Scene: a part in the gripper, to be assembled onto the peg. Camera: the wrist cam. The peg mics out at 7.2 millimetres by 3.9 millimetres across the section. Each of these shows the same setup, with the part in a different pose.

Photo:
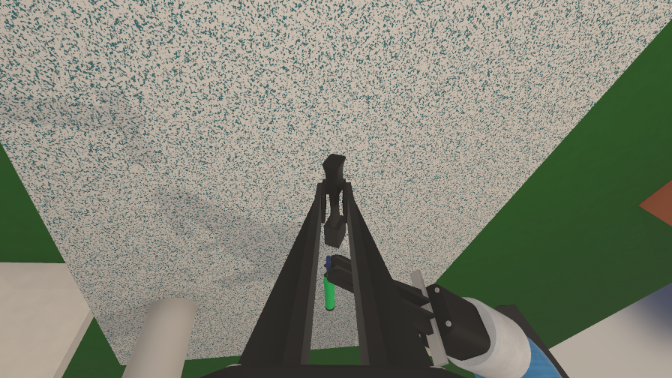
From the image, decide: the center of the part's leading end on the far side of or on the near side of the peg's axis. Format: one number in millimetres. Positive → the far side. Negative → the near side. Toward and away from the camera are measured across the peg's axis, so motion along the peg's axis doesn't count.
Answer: -3
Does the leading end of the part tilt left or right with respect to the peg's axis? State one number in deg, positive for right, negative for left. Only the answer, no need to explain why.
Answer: 0
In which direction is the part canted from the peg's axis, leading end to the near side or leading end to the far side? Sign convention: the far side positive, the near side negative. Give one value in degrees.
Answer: 0
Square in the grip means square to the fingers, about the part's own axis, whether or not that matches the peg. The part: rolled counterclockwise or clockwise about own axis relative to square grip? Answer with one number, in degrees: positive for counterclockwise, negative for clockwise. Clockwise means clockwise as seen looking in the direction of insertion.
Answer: -22
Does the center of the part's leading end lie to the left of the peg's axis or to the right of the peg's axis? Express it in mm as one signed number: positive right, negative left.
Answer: 6
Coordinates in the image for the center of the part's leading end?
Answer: (335, 239)
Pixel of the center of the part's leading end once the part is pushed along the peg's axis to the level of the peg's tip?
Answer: (335, 261)
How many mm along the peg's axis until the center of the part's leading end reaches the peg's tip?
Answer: 27 mm

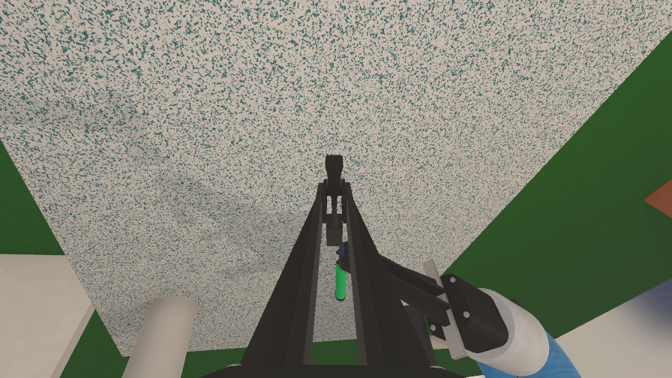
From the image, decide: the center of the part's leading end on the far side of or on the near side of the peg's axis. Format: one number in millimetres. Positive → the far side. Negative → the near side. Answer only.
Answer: 0
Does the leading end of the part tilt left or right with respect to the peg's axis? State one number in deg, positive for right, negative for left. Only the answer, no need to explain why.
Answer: 0
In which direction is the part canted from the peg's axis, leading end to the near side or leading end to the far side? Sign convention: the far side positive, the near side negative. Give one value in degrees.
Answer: 0
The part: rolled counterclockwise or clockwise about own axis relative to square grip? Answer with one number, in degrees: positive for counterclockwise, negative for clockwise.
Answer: 0
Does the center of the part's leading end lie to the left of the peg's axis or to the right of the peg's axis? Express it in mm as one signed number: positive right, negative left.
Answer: -6
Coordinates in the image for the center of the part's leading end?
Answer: (334, 238)
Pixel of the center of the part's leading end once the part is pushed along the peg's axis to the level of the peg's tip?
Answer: (334, 245)
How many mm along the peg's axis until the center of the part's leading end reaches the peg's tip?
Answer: 7 mm
